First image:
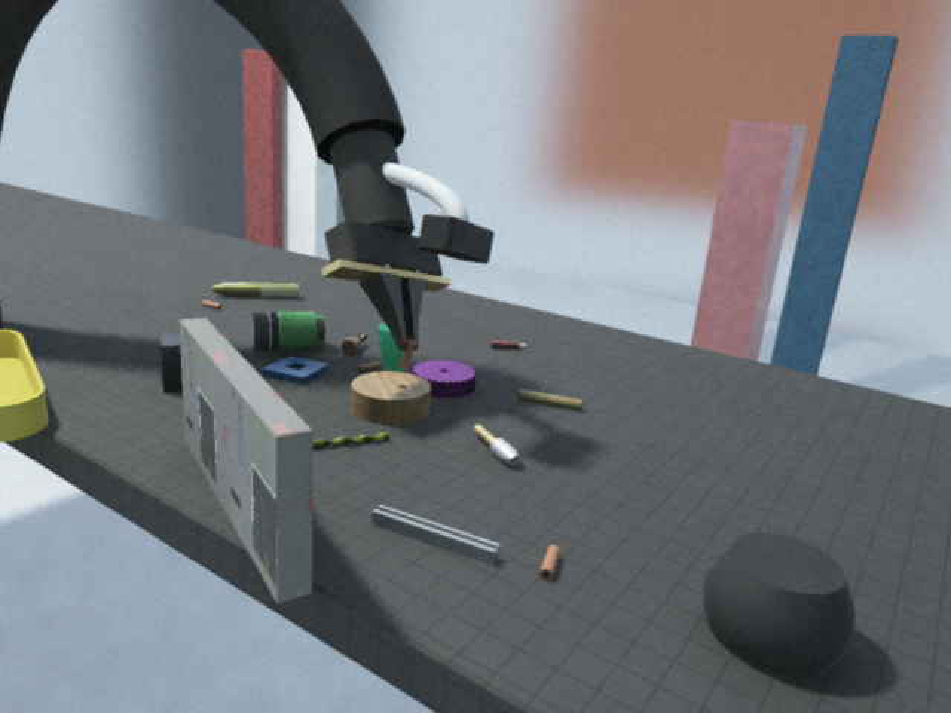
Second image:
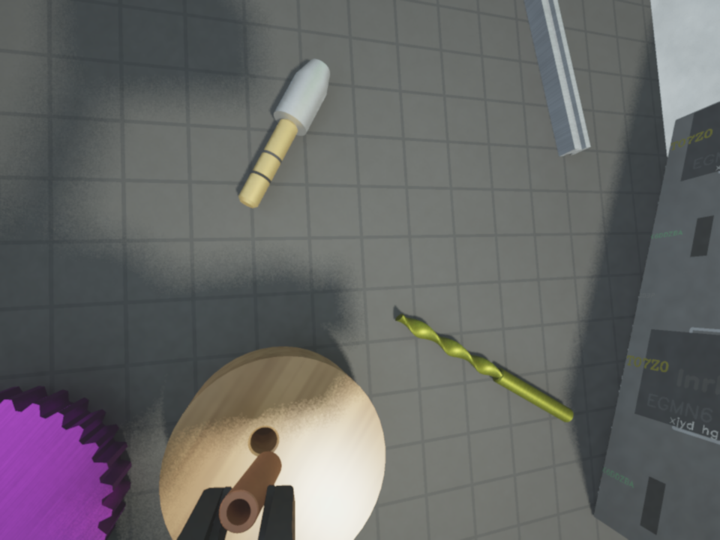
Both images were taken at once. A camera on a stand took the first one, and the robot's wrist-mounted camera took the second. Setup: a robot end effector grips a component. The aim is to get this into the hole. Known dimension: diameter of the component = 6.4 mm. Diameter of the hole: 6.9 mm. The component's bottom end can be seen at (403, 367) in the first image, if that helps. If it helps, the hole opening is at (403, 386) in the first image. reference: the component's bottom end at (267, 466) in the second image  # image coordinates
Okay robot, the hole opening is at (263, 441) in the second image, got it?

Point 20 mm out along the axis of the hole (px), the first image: (404, 360)
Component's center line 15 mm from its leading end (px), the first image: (409, 348)
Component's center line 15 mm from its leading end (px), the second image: (250, 494)
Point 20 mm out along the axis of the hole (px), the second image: (264, 479)
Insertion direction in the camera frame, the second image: [-0.26, 0.07, 0.96]
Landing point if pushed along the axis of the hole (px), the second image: (266, 441)
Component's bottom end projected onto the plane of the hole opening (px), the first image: (402, 386)

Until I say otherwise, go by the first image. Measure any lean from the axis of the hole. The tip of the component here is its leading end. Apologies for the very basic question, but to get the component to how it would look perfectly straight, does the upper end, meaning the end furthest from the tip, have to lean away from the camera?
No

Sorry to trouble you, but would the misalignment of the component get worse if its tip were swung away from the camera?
No

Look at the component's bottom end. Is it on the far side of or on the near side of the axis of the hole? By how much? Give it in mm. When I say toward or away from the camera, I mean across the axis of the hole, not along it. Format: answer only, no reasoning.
0.5 mm to the near side

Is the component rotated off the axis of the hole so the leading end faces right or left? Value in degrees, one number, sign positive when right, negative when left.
-14

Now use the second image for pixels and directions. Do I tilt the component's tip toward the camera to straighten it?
Yes.

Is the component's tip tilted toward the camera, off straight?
No.

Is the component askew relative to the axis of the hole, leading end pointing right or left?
Right
